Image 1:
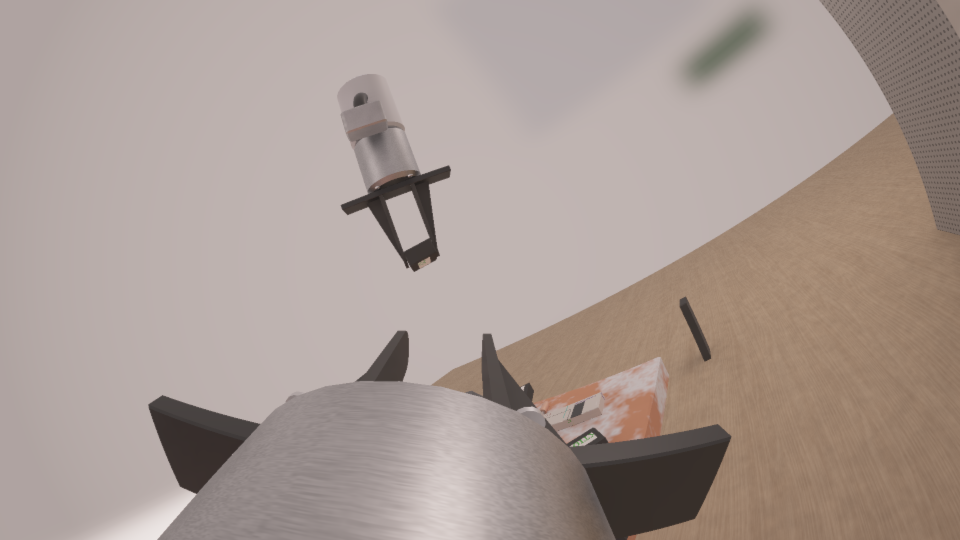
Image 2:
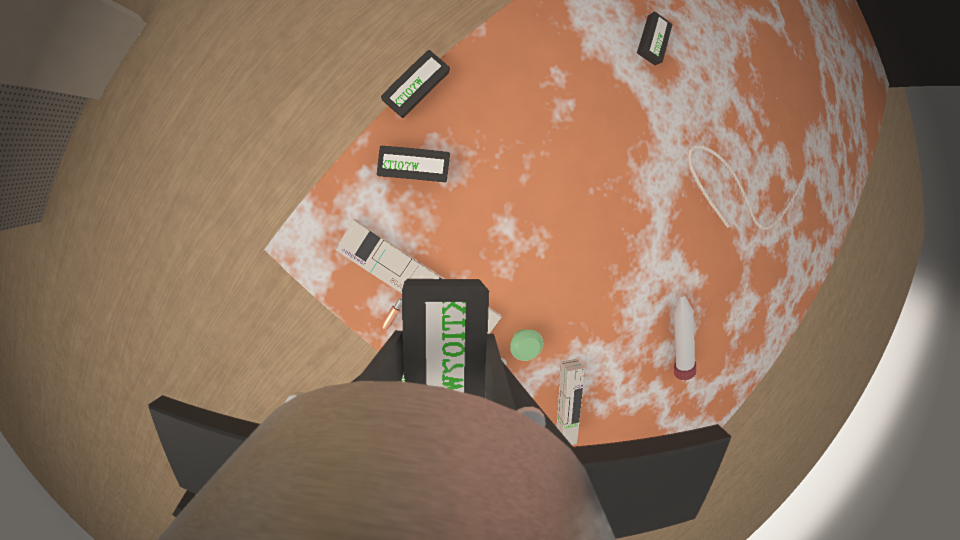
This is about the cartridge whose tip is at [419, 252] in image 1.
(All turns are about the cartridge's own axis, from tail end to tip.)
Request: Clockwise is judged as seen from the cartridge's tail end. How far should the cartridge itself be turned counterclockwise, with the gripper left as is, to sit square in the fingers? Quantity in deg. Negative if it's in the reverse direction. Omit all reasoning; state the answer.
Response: +8
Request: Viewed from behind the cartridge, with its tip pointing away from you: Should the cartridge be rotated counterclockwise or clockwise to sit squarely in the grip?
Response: Counterclockwise
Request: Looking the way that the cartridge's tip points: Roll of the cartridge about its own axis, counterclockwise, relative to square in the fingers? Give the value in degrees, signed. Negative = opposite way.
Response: -8
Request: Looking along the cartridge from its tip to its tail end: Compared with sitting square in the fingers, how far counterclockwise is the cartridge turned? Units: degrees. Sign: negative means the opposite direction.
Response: +8
